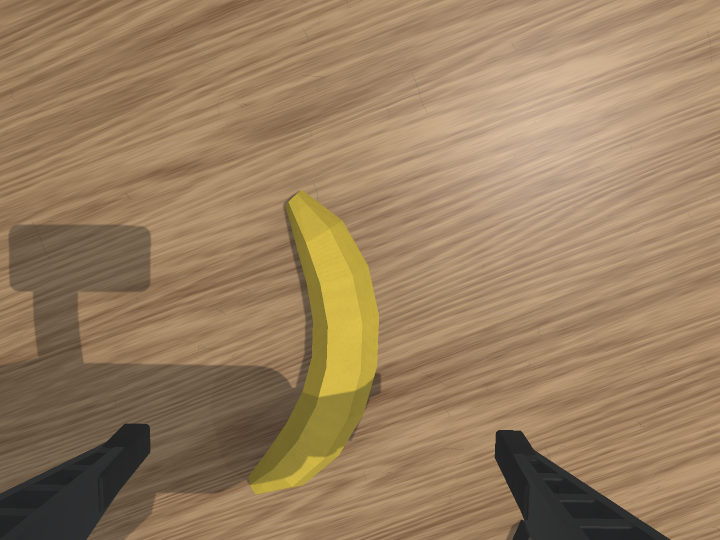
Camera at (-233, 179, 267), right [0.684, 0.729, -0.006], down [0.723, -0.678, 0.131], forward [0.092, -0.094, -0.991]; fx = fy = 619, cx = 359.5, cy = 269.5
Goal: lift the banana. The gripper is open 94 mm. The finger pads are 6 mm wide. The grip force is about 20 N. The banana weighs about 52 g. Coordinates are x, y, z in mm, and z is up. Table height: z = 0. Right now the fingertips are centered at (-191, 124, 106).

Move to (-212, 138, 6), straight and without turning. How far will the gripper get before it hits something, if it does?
All the way

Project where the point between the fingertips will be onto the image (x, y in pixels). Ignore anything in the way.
(327, 289)

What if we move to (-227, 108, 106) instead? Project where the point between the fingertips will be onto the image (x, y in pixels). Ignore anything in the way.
(188, 386)

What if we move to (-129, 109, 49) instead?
(416, 522)
